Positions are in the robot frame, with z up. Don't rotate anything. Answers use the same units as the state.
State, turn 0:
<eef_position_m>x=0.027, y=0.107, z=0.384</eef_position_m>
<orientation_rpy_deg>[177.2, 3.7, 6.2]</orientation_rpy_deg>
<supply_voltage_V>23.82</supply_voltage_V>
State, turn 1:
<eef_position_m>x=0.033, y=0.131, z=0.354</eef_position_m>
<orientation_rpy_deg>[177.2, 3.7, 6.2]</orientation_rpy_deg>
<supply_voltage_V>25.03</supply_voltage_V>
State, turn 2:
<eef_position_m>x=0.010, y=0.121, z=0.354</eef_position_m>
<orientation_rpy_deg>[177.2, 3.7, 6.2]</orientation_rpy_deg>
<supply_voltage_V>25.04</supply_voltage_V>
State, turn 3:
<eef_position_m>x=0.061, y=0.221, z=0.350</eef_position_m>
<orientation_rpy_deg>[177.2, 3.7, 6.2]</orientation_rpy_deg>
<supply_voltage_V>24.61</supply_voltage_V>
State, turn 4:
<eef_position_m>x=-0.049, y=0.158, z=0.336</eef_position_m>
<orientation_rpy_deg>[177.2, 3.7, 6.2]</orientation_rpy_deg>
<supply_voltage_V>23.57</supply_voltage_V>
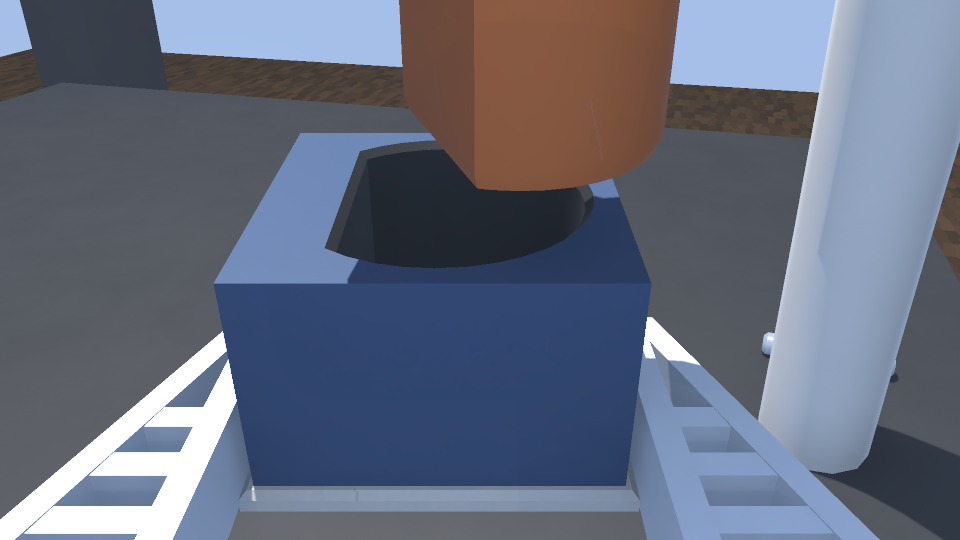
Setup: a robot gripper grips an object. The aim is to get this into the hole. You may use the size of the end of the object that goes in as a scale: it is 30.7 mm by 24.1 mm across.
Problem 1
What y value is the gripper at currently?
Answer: 0.158

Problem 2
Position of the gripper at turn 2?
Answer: x=0.010, y=0.121, z=0.354

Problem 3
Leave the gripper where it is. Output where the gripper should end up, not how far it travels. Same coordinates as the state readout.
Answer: x=-0.049, y=0.158, z=0.336
